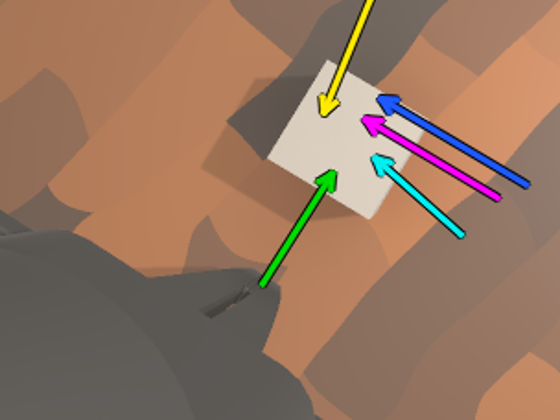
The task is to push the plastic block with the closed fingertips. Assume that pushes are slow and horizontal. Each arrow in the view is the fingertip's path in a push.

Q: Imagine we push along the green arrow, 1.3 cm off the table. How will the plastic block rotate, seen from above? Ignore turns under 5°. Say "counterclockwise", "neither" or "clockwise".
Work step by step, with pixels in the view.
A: The push goes from [262, 284] to [332, 173].
In the view, it goes mostly up.
The center of mass is at [353, 141].
The push's line passes through the center of mass.
Pushing up, through the center of mass, slides it with almost no turn.
Answer: neither
